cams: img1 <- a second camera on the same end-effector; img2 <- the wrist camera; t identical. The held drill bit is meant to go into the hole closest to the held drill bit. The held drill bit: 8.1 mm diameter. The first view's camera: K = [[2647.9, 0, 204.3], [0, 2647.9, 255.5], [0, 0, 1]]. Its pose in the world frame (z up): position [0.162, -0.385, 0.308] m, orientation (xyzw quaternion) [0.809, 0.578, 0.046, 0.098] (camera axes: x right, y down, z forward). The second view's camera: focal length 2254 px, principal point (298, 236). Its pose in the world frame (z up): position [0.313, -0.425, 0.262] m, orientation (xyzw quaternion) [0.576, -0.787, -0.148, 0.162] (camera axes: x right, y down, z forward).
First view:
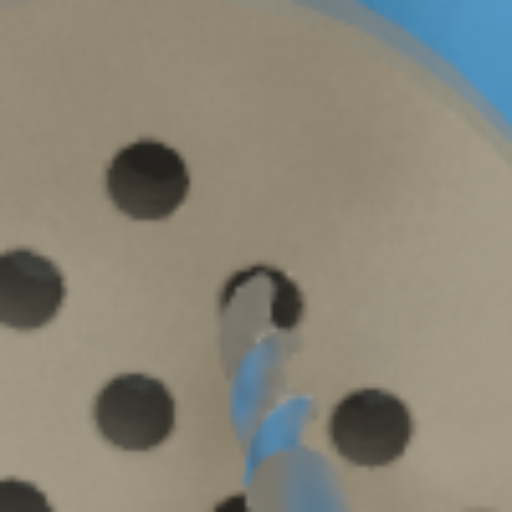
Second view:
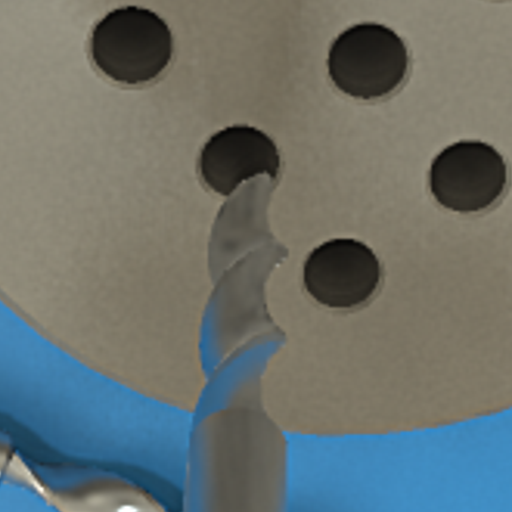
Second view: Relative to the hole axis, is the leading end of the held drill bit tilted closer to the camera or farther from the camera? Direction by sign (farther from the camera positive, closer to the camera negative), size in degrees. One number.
3.3
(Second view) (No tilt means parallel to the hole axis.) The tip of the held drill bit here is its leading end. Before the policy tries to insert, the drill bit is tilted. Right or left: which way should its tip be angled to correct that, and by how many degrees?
Left, 4.4 degrees
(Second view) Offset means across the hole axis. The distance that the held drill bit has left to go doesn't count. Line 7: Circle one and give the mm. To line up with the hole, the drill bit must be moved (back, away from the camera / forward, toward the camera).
Forward, toward the camera, 1.5 mm
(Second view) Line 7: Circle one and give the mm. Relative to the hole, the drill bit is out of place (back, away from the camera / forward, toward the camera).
Back, away from the camera, 1.5 mm
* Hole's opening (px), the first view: (260, 307)
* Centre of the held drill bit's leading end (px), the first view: (251, 310)
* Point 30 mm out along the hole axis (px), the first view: (254, 382)
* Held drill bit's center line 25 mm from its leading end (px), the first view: (269, 385)
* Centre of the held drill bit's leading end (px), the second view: (251, 205)
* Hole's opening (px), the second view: (240, 164)
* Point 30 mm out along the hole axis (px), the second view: (259, 288)
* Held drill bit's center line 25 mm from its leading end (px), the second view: (245, 304)
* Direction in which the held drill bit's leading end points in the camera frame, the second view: [0.00, -0.38, 0.93]
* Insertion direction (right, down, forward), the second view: [-0.08, -0.42, 0.90]
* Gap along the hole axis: 7.6 mm
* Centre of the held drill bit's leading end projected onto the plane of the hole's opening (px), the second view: (246, 176)
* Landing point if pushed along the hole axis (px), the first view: (253, 293)
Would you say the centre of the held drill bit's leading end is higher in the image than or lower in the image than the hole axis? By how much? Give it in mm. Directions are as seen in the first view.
1.4 mm higher
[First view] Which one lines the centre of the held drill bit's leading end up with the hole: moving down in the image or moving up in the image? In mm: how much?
1.4 mm down
